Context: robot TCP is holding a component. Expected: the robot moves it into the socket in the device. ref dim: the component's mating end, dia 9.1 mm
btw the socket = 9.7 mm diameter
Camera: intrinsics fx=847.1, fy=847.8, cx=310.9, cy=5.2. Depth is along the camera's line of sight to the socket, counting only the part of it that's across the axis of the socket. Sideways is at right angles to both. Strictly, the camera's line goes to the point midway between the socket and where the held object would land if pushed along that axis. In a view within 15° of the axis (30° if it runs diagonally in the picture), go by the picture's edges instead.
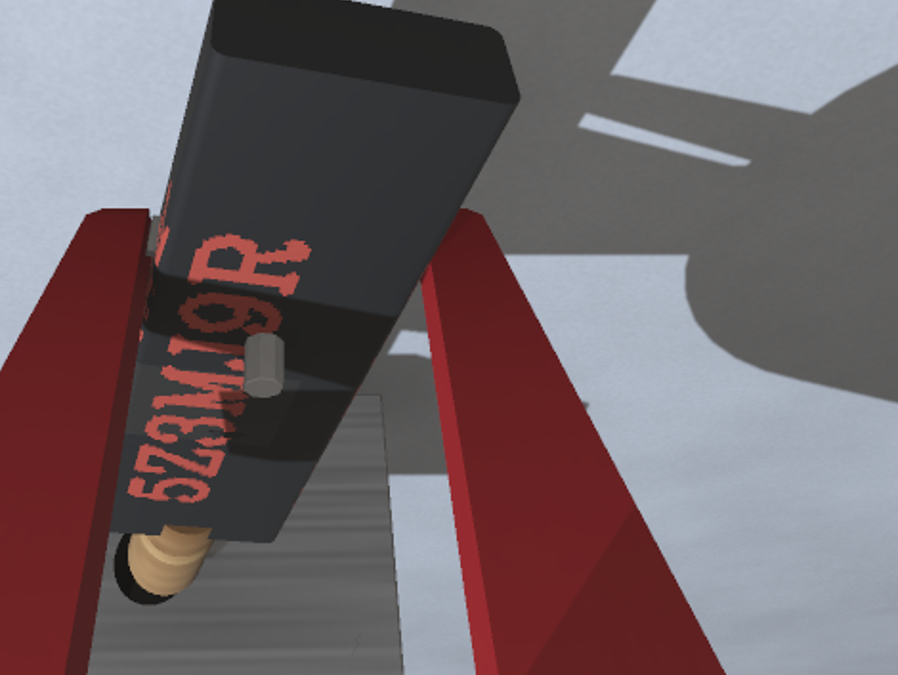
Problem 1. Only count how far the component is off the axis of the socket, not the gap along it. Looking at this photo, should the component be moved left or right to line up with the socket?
It should be moved left.
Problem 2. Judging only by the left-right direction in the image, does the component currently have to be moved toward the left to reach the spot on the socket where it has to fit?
Yes
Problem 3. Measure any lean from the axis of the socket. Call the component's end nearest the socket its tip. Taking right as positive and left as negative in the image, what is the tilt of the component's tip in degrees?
-13°
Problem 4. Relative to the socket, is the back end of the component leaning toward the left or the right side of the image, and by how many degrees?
Toward the right side, 13 degrees
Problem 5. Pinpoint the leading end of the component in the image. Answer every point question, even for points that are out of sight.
(165, 552)
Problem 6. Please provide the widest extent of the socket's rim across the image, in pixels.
94 px
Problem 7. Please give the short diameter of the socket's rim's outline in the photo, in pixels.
78 px
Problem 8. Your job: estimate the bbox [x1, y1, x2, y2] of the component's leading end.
[129, 513, 201, 594]
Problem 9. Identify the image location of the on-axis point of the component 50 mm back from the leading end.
(251, 334)
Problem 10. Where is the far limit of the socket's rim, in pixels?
(142, 517)
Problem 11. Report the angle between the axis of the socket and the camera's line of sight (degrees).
17°
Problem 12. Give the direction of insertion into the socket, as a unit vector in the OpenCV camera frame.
[-0.02, 0.75, 0.66]
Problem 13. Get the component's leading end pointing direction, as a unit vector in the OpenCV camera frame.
[-0.25, 0.76, 0.61]
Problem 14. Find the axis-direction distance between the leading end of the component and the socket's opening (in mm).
2 mm
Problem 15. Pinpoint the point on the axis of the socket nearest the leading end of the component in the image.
(152, 552)
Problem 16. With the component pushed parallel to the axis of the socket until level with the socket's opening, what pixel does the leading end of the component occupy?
(167, 557)
